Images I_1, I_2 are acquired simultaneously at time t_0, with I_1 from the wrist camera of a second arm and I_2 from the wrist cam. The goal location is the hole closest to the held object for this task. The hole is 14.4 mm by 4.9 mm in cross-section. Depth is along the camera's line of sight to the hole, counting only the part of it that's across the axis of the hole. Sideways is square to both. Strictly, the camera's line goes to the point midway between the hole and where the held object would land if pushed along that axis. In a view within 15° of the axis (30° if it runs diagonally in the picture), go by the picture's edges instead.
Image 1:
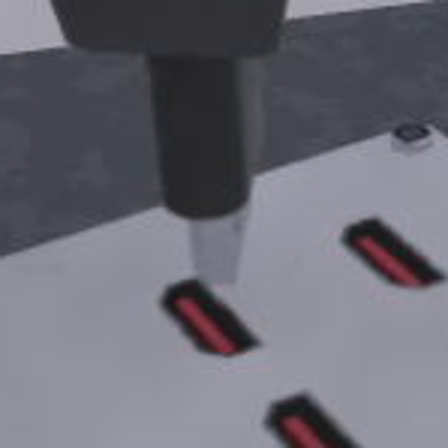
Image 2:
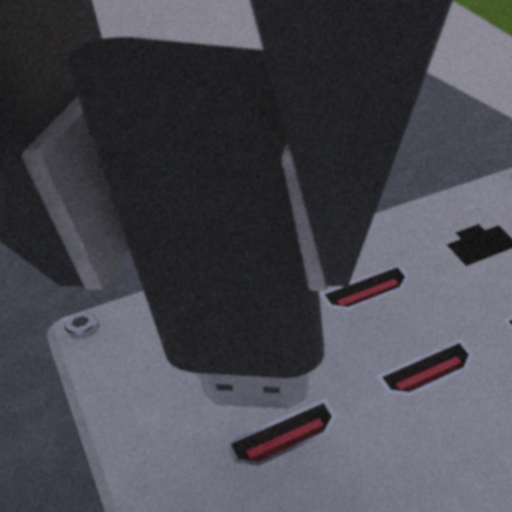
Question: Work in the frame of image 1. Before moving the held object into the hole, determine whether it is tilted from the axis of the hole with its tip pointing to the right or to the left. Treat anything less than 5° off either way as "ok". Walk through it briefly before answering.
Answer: Tip at (221, 244)
20 mm back along its center line: (205, 67)
If it were straight, that would be at (202, 63)
The difference has a component of 2.0 px to the right
At about 10.66 px/mm, that's 2.0 / 10.66 = 0.2 mm
Its tail end leans asin(0.2 / 20) = 1° that way, so its tip points to the left
Answer: ok
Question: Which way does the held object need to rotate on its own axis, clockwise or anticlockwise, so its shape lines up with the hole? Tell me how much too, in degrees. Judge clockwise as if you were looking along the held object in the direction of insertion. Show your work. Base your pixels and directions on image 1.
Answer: Across its tip, its midline runs from (199, 244) to (244, 244)
Matched to the hole, that would run from (201, 251) to (241, 238)
So it's rolled about 33° clockwise
Answer: 33° anticlockwise
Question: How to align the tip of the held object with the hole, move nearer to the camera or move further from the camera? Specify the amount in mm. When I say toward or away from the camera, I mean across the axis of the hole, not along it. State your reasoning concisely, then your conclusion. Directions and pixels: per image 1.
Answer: Image 1: tip at (221, 244), hole at (203, 318)
Image 2: tip at (256, 395), hole at (284, 434)
Let g be the gap along the axis, d the offset away from image 1's camera, and s the offset to the right in image 1
s ≈ 2.6 mm
In image 1 it looks 7.2 mm out along the axis: 0.83 g + 0.55 d = 7.2
In image 2 it looks -2.4 mm across the axis (right is positive): -0.98 d + 0.19 s = -2.4
Solving: g = 6.7 mm, d = 3.0 mm
Answer: 3.0 mm nearer
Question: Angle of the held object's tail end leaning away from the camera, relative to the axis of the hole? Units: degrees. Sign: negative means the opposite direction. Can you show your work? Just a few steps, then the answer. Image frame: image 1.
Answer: If it were straight, the held object would be seen about 59° from end-on
It's seen about 56° from end-on
Its tail end leans 59 - 56 = 3° nearer to the camera, so its tip points further from the camera
Answer: -3
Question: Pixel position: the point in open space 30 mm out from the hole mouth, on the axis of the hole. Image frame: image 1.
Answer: (172, 47)
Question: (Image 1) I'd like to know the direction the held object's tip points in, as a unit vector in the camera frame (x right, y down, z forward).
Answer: [0.11, 0.79, 0.60]
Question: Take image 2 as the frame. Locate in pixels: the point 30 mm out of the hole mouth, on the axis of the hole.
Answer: (246, 286)
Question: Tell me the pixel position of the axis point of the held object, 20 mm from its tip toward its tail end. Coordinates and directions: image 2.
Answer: (233, 292)
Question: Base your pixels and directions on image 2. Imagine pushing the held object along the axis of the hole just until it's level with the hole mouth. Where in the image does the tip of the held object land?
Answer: (264, 422)
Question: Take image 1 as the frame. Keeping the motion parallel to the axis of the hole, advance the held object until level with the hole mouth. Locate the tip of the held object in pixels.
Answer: (227, 300)
